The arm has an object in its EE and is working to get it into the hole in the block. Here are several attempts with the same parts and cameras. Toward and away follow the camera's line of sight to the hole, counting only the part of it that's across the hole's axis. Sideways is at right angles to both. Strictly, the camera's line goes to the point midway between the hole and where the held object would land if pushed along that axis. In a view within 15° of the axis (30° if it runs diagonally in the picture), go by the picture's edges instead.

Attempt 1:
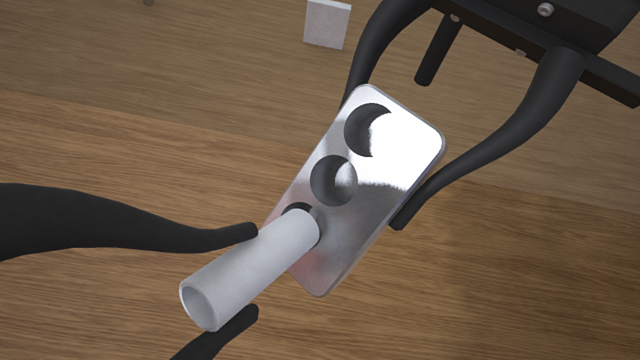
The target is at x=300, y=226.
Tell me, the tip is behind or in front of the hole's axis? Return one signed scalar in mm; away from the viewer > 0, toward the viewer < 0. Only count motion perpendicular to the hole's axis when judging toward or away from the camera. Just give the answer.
-2.3
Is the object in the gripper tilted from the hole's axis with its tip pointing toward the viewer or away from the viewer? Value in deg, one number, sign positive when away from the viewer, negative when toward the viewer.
-16
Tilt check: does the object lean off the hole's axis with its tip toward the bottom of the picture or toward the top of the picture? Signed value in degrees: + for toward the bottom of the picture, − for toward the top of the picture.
-13
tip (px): x=301, y=227
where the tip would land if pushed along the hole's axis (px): x=305, y=226

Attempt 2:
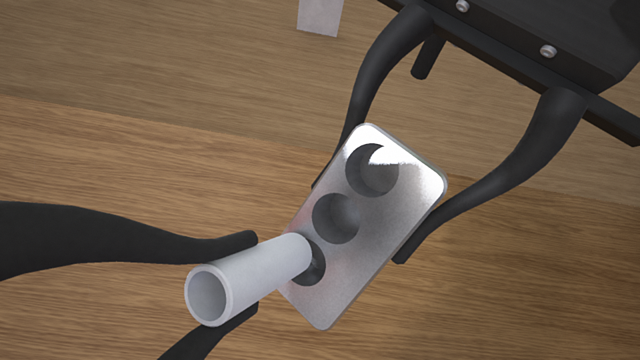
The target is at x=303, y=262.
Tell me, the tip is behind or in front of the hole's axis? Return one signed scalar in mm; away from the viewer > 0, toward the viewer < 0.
0.5
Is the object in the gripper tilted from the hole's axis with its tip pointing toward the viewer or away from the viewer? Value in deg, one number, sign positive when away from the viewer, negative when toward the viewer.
2
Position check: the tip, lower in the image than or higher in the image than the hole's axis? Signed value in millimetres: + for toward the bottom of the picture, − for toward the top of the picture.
-5.5
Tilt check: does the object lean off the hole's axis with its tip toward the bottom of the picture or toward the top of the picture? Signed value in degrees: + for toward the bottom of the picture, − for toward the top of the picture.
2
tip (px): x=293, y=253
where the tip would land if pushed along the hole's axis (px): x=295, y=251

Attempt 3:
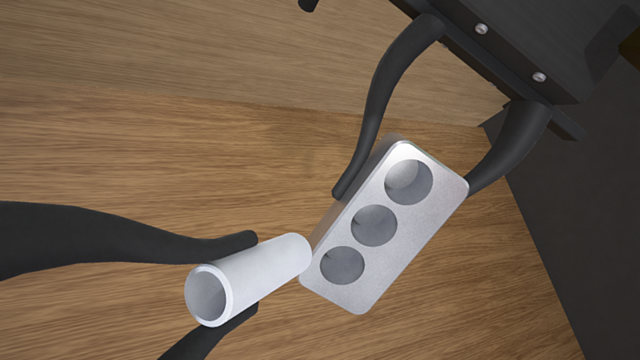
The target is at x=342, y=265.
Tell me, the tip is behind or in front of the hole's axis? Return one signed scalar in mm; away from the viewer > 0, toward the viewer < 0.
-13.2
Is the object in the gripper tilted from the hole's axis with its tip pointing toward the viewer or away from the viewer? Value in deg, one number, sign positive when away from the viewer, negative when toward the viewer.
17
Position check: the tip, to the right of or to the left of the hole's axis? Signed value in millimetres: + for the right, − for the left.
-22.0
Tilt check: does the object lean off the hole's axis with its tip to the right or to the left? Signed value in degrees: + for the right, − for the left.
24
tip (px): x=293, y=253
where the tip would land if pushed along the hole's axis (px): x=294, y=241

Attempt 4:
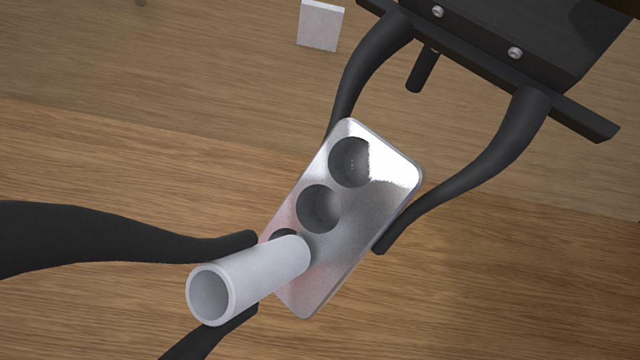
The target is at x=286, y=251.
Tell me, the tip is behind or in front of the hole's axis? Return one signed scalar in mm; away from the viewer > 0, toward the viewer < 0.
-4.2
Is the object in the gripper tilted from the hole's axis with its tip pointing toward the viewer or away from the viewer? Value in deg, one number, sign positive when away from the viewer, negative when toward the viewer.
2
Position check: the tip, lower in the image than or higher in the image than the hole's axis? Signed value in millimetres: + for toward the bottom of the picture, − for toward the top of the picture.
2.3
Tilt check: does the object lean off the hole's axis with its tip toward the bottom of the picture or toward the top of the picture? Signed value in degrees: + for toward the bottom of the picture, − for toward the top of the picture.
1
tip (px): x=291, y=255
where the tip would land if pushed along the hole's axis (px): x=296, y=252
